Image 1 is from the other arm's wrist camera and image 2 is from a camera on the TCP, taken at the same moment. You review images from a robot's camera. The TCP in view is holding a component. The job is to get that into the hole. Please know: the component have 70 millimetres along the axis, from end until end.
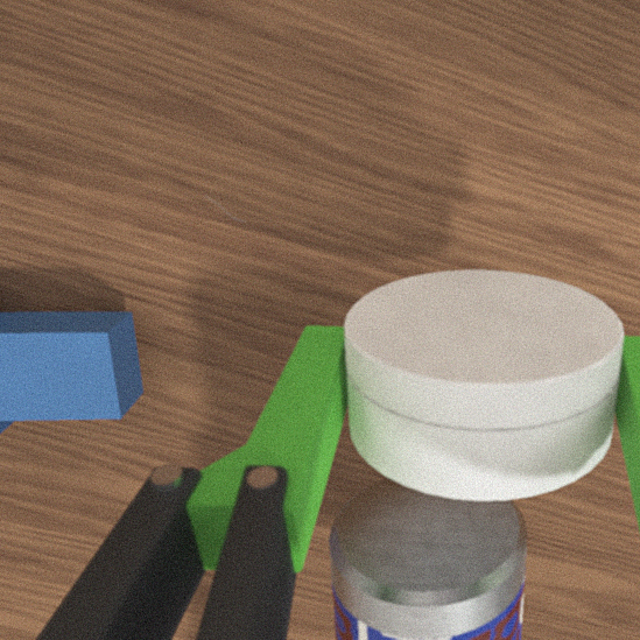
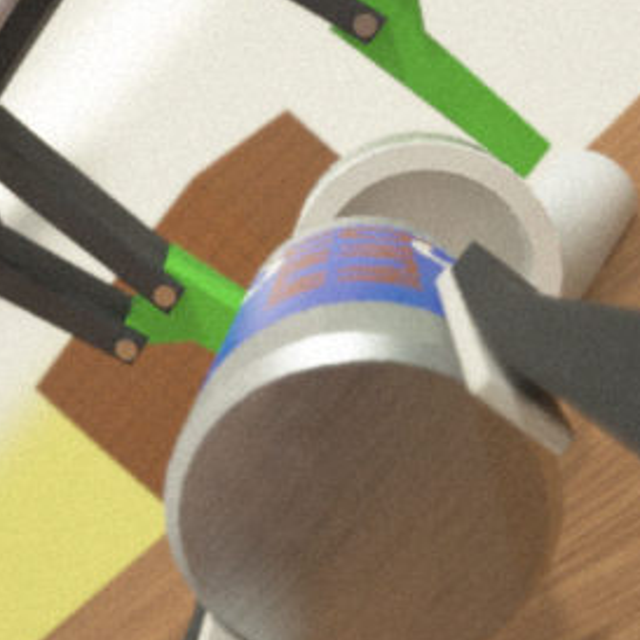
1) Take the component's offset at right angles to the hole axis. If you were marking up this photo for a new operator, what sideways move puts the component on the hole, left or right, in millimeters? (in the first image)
Right, 11.3 mm
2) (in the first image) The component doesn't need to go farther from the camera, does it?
Yes, it does.
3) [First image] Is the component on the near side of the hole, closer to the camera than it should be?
Yes
